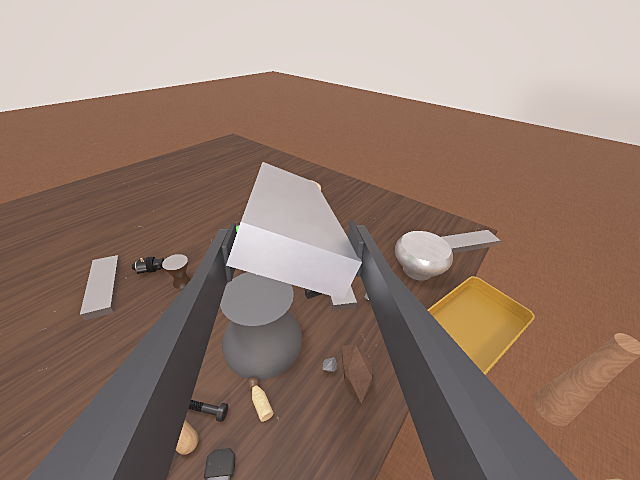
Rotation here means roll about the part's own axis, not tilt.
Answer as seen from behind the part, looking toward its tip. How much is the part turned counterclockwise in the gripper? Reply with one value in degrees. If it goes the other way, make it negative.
-22
